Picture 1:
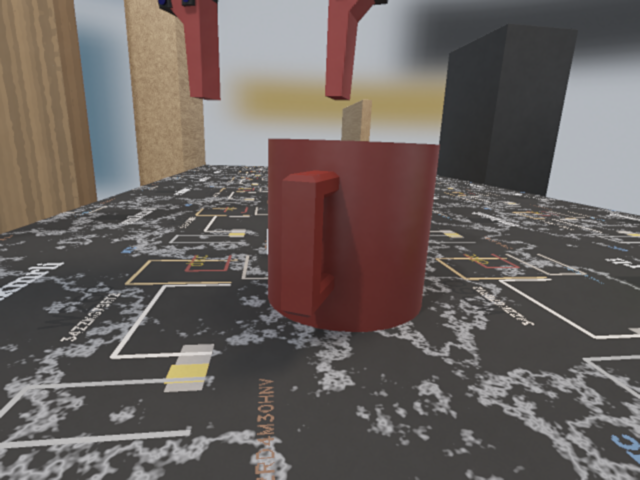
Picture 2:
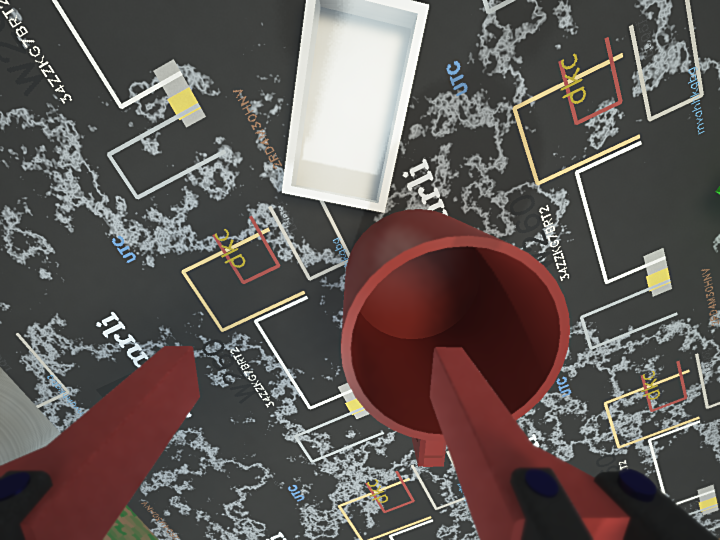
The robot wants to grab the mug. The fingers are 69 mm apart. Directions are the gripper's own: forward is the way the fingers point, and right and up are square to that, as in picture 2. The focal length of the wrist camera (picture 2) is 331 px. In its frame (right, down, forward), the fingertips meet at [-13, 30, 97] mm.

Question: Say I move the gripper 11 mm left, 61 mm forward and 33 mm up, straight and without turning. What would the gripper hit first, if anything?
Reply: The mug

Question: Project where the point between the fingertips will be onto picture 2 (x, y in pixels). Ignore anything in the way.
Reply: [303, 227]

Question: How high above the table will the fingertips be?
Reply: 42 mm

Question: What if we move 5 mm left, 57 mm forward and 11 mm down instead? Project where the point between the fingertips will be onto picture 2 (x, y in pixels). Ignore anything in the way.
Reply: [318, 323]

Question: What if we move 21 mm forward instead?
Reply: [321, 338]
